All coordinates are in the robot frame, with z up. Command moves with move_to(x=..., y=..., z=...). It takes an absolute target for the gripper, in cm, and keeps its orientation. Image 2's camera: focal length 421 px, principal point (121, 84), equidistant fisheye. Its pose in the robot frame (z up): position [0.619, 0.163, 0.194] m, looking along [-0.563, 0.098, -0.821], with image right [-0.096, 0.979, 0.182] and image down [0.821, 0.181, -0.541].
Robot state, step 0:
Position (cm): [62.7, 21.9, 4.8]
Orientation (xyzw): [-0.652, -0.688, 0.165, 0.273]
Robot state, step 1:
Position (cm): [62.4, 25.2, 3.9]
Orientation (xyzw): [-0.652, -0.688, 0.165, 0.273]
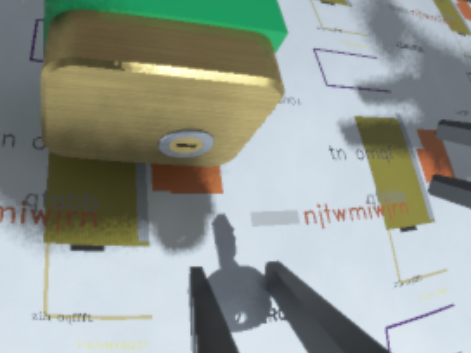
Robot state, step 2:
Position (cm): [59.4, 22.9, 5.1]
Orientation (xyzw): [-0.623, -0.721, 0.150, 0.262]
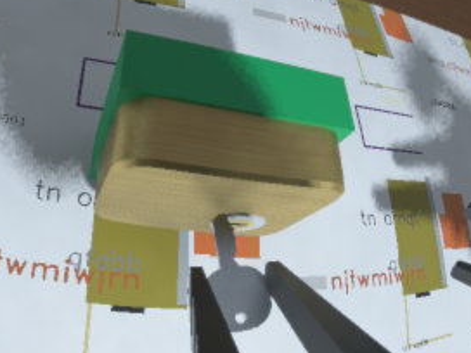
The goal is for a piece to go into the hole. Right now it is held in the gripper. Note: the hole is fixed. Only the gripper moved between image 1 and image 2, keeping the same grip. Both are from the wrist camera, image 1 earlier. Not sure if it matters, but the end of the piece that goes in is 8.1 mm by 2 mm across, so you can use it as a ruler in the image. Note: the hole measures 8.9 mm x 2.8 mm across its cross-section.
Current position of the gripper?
[59.4, 22.9, 5.1]
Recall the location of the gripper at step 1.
[62.4, 25.2, 3.9]
